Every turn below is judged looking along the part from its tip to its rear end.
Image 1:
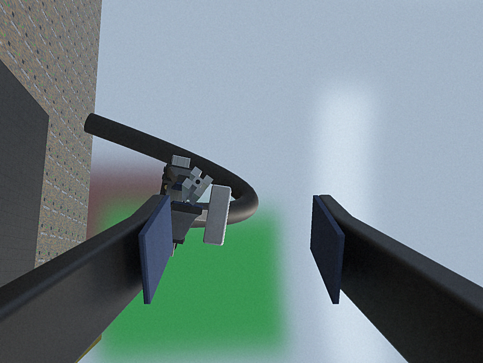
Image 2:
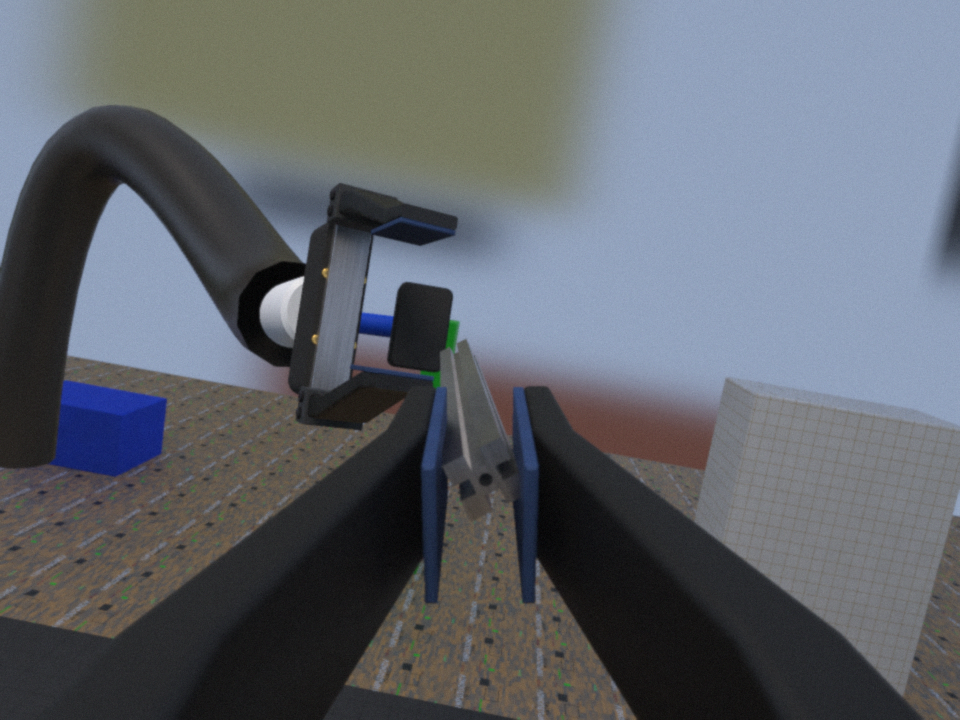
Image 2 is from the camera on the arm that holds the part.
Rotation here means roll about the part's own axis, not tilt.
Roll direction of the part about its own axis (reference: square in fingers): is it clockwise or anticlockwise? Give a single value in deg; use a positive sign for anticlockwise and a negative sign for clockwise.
-26.4
